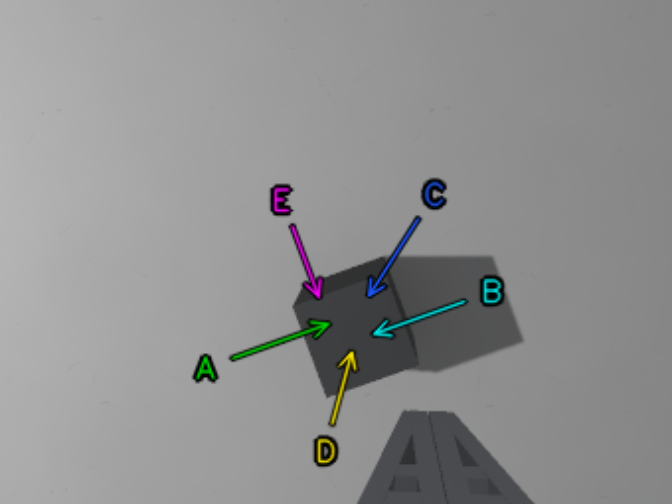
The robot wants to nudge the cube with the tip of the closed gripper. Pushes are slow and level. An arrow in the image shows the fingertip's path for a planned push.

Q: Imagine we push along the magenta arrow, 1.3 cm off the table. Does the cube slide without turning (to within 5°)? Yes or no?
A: No
